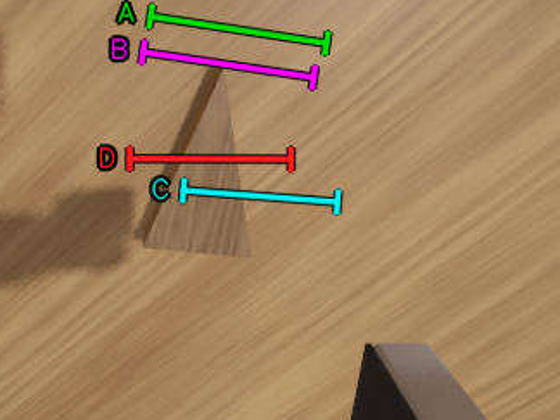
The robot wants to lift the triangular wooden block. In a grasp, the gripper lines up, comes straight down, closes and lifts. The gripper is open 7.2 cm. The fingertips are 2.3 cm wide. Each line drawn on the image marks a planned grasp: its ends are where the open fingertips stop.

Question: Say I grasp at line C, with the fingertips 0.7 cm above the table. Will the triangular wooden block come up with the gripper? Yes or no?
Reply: No
